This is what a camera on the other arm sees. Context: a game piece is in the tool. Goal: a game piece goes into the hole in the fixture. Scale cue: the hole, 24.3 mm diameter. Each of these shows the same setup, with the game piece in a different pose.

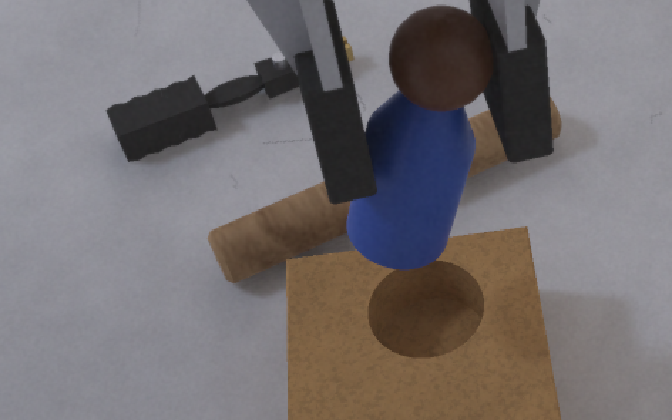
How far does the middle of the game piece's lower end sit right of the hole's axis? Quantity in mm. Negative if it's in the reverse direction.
-2.6
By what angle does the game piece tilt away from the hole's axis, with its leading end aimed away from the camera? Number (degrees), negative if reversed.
-0.8
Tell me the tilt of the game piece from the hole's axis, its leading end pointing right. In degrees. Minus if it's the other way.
-16.7
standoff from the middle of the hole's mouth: 25.4 mm

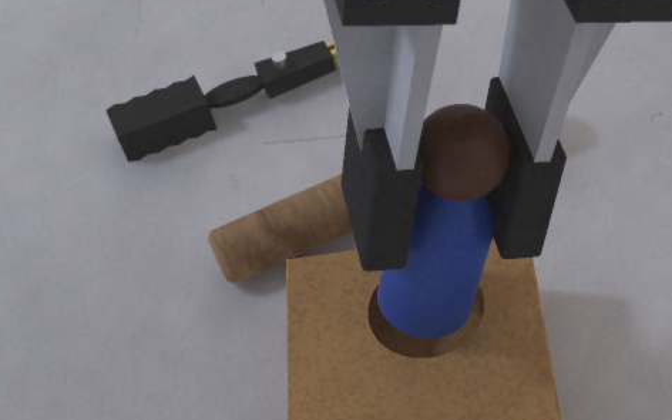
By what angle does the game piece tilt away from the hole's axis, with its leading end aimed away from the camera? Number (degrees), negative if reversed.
-0.3
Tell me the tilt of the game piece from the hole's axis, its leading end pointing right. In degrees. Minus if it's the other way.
-14.5
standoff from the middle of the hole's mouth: 3.3 mm

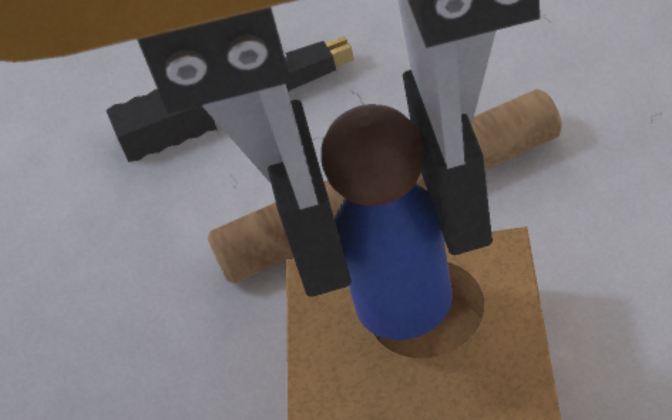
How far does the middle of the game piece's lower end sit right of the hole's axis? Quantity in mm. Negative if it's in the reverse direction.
-4.1
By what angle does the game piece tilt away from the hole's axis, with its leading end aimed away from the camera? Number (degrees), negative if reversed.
0.0
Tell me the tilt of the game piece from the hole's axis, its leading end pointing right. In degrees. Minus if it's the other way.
0.0
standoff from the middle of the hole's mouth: 8.4 mm

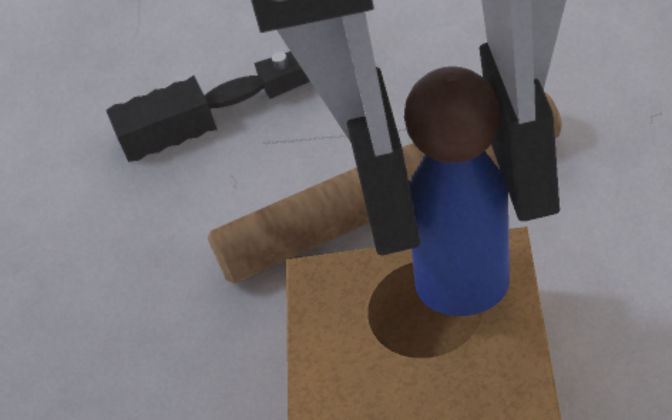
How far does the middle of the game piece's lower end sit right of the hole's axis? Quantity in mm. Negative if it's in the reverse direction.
8.3
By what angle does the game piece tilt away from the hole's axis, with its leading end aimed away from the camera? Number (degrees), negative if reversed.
-7.6
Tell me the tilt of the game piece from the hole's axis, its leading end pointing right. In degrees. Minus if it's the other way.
-3.4
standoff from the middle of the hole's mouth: 4.4 mm

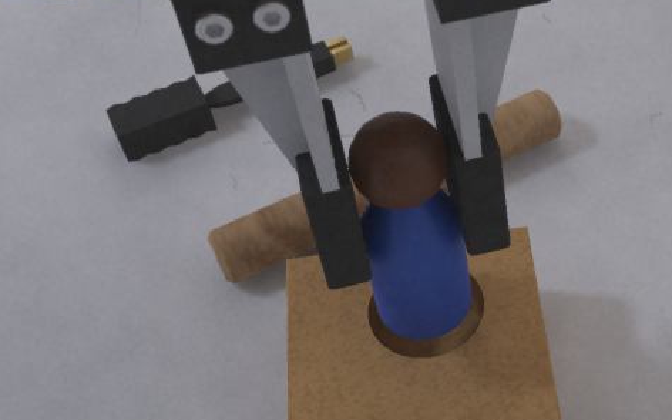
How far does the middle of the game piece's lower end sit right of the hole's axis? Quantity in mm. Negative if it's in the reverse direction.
0.0
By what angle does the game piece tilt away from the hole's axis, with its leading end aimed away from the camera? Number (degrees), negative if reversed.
0.0
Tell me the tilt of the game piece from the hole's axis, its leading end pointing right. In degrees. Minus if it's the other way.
0.0
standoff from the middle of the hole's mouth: 2.7 mm

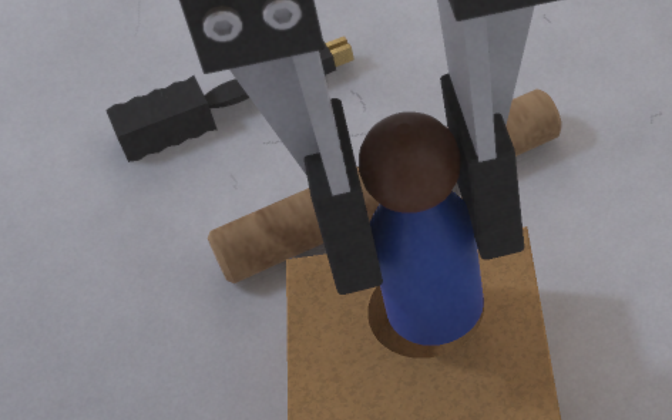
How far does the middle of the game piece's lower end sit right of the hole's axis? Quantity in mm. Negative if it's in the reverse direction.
1.9
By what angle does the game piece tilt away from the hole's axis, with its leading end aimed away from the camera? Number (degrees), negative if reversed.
0.1
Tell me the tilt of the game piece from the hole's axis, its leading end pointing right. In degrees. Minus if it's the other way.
0.0
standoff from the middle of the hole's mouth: 6.8 mm

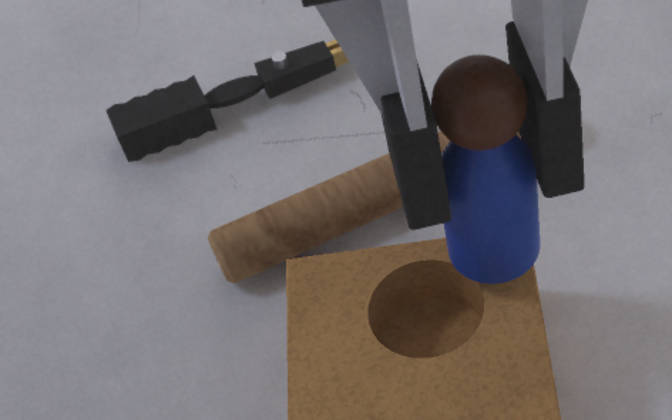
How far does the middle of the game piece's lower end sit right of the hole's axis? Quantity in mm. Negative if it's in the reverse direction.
15.9
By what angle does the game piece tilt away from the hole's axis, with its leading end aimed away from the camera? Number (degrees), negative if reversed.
0.0
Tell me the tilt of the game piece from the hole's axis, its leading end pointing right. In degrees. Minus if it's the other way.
0.0
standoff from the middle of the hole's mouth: 4.4 mm
